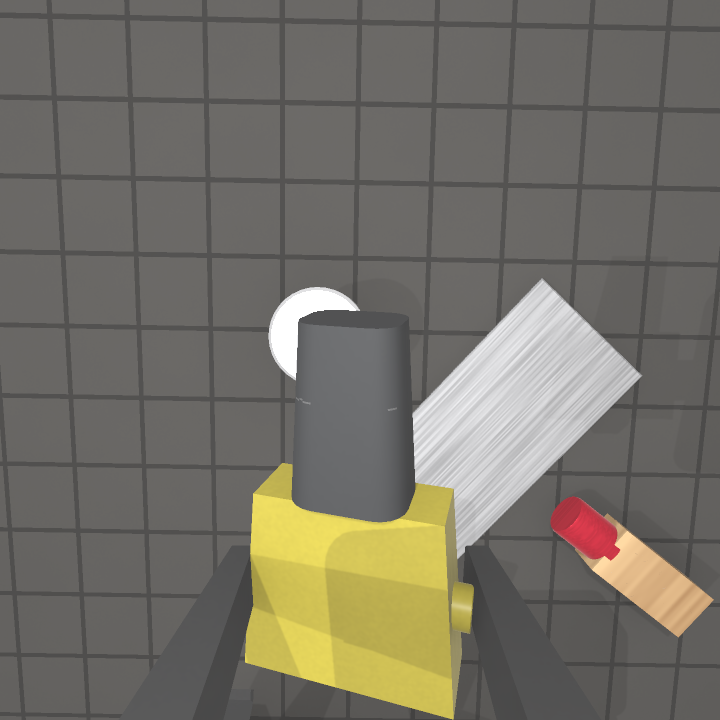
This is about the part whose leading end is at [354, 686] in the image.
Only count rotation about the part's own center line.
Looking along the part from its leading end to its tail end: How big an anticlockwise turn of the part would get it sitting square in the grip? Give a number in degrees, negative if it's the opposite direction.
-17

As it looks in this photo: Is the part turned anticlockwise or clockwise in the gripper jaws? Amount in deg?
17 degrees clockwise

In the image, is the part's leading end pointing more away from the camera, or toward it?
Away

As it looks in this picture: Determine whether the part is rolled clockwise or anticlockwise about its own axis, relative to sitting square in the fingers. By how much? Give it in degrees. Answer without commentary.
17 degrees clockwise
